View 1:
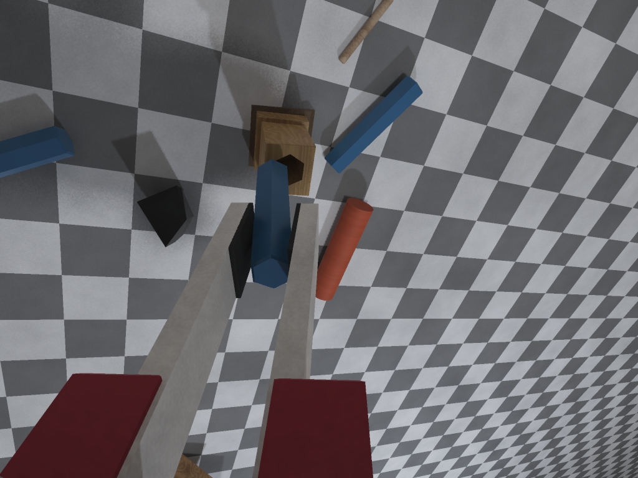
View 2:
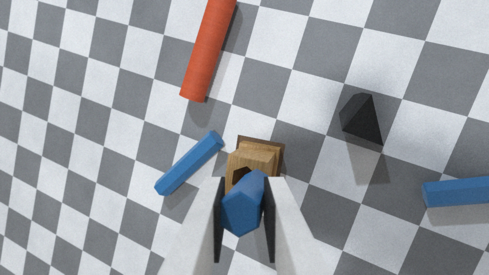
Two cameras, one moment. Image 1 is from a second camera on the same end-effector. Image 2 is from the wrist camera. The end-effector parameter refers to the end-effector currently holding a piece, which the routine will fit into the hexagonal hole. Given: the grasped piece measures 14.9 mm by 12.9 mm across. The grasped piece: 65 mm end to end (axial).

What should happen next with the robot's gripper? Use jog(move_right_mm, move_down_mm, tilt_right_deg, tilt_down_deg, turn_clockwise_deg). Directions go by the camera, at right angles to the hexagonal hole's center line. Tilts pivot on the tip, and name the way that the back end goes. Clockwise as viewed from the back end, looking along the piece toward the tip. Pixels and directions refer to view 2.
jog(-7.2, -0.2, -5, 6, 9)
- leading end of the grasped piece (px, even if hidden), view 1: (273, 173)
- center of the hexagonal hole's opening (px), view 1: (288, 170)
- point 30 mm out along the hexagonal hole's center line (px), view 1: (297, 200)
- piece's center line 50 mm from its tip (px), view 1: (272, 244)
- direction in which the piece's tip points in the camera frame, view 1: [-0.10, -0.62, 0.78]
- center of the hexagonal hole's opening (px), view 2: (244, 180)
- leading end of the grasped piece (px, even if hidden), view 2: (256, 182)
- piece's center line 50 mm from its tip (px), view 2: (244, 203)
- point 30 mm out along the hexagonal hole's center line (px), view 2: (230, 196)
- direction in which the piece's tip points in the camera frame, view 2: [0.13, -0.01, 0.99]
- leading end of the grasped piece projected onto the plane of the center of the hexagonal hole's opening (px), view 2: (257, 181)
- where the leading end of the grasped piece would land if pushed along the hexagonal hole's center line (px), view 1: (272, 171)
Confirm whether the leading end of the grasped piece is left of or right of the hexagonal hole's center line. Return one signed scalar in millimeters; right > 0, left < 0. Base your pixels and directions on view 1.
-7.0
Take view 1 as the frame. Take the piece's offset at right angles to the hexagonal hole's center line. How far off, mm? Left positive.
7.0 mm
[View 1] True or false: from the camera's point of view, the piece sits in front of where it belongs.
True
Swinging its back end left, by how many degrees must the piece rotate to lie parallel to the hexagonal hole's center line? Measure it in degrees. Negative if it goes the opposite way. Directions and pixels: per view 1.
-6
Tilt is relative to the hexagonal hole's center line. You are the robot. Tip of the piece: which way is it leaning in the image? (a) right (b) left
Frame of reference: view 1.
a
